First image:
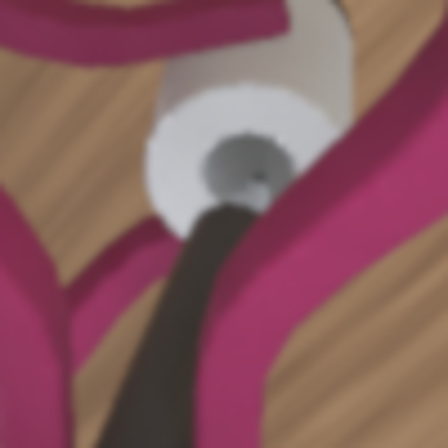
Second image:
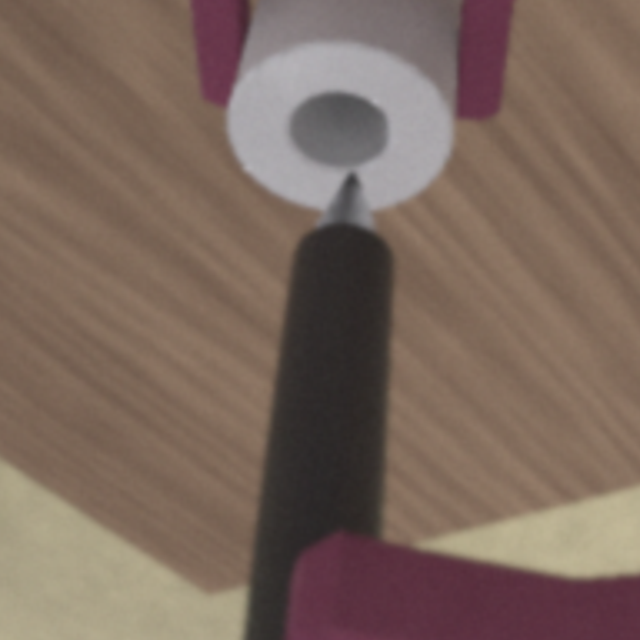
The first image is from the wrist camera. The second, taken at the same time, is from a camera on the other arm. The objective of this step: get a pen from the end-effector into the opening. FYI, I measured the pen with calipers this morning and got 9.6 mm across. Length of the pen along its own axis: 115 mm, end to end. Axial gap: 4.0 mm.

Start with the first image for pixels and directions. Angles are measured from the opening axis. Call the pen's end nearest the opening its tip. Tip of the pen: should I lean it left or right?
Left.
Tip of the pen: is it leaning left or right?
Right.
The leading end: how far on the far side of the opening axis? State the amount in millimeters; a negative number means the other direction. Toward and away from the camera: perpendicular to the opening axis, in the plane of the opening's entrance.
-2
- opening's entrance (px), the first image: [248, 174]
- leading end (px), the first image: [261, 175]
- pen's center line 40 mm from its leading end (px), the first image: [177, 381]
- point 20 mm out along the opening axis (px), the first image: [239, 266]
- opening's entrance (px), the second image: [339, 134]
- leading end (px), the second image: [352, 175]
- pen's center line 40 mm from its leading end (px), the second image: [325, 468]
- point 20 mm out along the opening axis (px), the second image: [317, 276]
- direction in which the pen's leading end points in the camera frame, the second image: [-0.03, -0.75, 0.66]
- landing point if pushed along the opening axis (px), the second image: [356, 149]
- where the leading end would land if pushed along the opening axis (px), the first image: [262, 158]
